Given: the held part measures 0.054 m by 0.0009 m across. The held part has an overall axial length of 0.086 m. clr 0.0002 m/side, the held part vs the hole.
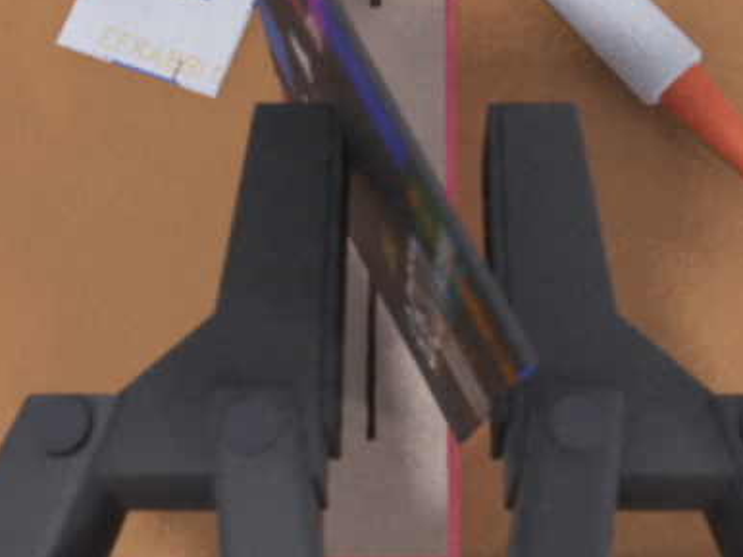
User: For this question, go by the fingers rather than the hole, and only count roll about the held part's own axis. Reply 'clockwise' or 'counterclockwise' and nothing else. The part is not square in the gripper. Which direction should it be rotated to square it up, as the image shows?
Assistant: clockwise
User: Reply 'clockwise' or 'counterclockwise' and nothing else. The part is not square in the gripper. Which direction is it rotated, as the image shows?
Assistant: counterclockwise
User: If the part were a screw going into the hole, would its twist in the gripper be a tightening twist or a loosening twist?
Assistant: It would be a loosening twist of 28 degrees.
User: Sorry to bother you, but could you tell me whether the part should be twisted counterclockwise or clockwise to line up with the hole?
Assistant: Clockwise
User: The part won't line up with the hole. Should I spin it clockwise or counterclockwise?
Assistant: Spin it 28° clockwise.
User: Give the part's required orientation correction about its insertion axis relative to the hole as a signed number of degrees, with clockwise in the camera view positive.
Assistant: 28°
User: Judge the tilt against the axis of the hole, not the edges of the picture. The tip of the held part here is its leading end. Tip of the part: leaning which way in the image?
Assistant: Left
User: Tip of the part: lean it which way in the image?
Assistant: Right
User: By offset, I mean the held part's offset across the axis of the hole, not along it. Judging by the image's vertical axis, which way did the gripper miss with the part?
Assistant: Down
